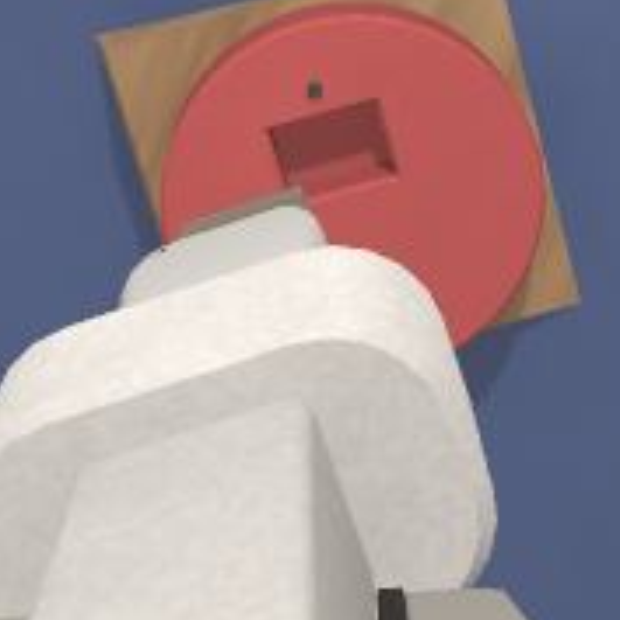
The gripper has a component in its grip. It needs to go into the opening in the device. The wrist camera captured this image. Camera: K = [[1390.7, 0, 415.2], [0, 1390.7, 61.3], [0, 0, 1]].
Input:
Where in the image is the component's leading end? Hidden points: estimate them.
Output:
[256, 241]
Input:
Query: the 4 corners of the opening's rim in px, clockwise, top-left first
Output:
[268, 132], [376, 102], [396, 175], [290, 205]
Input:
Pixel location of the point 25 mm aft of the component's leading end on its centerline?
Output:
[245, 342]
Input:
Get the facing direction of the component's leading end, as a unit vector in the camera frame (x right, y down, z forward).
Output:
[-0.08, -0.20, 0.98]
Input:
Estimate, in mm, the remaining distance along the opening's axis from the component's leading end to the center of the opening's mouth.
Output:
26 mm
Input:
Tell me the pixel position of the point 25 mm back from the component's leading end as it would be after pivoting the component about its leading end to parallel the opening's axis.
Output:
[250, 350]
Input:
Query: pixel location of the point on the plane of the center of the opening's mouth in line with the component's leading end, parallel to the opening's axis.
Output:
[260, 162]
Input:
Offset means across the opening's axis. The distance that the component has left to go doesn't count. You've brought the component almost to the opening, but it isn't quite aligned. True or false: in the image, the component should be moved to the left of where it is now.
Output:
False
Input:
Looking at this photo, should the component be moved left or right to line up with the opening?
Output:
It should be moved right.
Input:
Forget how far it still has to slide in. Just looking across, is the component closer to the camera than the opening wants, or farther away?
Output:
farther away
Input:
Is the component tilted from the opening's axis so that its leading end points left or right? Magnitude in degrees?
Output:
1° right
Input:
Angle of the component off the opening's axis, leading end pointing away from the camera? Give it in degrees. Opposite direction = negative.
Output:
2
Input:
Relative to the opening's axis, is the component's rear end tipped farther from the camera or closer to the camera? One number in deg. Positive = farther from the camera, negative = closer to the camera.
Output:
-2
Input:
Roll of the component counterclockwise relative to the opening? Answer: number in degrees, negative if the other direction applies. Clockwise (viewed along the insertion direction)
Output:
3
